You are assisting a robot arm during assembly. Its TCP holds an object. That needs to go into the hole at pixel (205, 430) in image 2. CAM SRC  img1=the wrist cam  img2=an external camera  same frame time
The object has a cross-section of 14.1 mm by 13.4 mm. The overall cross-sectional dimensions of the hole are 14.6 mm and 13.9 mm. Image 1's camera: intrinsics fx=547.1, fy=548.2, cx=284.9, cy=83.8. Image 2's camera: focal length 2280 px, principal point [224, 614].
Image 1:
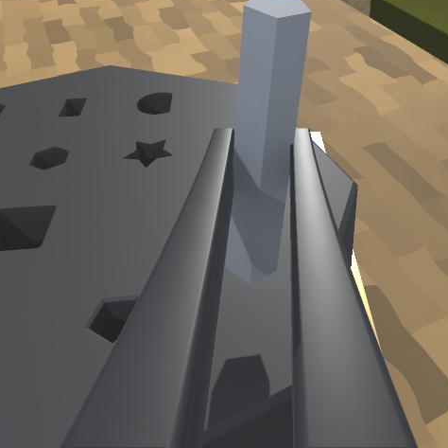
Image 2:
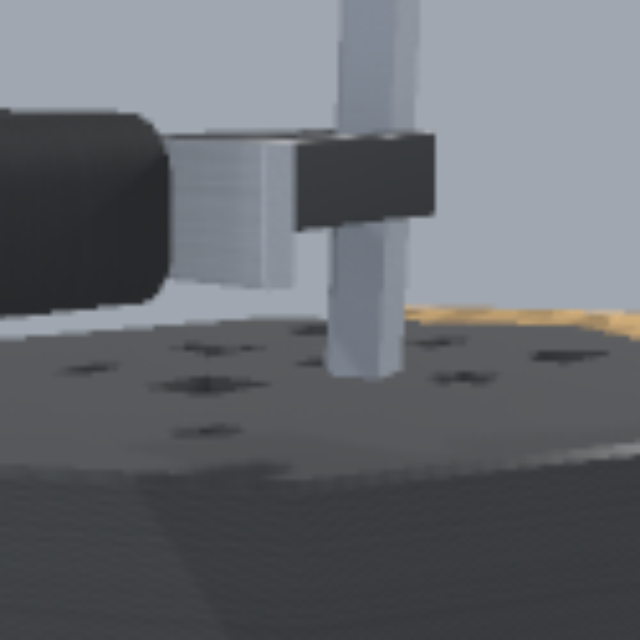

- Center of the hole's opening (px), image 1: [116, 316]
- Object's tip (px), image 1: [251, 262]
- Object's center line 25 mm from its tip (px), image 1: [258, 193]
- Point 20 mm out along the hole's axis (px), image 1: [105, 265]
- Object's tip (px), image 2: [360, 369]
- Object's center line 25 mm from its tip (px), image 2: [367, 231]
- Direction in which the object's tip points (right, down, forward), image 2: [-0.03, 0.94, 0.34]
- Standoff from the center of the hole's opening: 15.0 mm
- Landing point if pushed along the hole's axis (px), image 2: [361, 451]
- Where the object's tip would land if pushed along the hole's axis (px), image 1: [252, 299]

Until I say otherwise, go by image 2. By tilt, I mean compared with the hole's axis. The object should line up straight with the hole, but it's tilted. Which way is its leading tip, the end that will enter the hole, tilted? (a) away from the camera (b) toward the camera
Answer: a

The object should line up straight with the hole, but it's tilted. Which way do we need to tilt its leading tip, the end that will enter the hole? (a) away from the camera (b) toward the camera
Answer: b

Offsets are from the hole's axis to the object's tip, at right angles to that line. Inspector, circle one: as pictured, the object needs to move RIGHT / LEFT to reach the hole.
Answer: Left

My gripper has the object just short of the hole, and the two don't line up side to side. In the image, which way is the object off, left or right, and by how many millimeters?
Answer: Right, 29.4 mm

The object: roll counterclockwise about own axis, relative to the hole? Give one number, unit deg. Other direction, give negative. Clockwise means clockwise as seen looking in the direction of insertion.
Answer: -6

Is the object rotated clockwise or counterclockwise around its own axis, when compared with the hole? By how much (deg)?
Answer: 6° clockwise

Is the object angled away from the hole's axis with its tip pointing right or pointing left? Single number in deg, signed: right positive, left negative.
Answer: -3

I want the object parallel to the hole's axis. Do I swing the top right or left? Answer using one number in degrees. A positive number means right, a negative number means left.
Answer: -3

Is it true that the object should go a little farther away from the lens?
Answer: Yes

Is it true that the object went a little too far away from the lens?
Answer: No

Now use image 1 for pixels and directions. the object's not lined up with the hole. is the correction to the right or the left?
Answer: to the left

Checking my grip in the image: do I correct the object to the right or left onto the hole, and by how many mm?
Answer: Left, 38.5 mm
